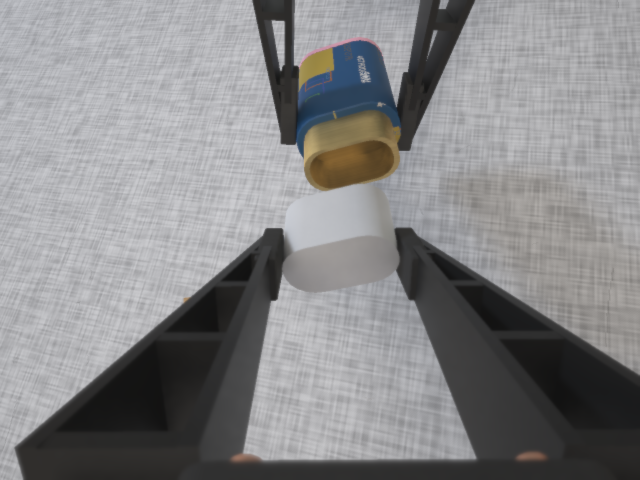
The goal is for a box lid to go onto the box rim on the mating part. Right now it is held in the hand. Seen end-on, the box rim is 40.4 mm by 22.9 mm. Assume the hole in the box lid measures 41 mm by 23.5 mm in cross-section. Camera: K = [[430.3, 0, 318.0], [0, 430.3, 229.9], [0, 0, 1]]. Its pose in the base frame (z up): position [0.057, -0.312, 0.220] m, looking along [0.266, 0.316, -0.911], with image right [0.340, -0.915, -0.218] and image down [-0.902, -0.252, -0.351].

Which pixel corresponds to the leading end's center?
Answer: x=337, y=213
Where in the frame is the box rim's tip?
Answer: x=351, y=165
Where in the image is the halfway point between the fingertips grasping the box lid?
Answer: x=338, y=246
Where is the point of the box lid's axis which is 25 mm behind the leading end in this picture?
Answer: x=339, y=257
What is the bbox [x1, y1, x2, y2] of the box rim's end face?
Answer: [304, 136, 399, 191]
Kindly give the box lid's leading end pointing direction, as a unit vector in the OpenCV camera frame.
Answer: [-0.01, -0.69, 0.72]
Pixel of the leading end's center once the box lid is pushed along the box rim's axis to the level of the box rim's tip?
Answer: x=335, y=190
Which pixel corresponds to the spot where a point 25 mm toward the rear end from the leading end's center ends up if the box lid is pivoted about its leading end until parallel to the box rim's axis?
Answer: x=340, y=259
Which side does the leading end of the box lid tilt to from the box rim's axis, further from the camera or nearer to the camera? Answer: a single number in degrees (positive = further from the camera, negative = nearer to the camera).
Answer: 2
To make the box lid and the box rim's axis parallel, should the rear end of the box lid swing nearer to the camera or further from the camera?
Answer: further
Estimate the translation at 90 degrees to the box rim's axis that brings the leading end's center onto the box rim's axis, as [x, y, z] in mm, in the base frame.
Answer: [8.0, -6.5, 10.8]
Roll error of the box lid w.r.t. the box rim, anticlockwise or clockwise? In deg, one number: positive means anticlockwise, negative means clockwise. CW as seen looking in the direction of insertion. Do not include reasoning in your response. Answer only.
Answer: 0
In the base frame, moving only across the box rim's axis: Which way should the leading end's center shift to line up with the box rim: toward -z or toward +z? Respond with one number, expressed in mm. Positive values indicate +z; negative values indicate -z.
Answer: 10.8
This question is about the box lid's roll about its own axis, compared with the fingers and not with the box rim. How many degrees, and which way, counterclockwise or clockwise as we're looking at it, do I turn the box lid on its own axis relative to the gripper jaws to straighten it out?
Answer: 17 degrees clockwise
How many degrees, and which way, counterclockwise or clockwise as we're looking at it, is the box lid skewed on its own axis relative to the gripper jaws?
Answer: 17 degrees counterclockwise
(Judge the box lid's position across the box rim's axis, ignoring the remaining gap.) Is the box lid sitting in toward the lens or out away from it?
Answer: out
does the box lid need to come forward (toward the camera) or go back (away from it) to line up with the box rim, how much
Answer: forward, 12.7 mm
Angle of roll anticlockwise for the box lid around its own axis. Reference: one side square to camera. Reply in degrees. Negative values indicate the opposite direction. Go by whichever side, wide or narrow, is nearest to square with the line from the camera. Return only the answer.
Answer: 13
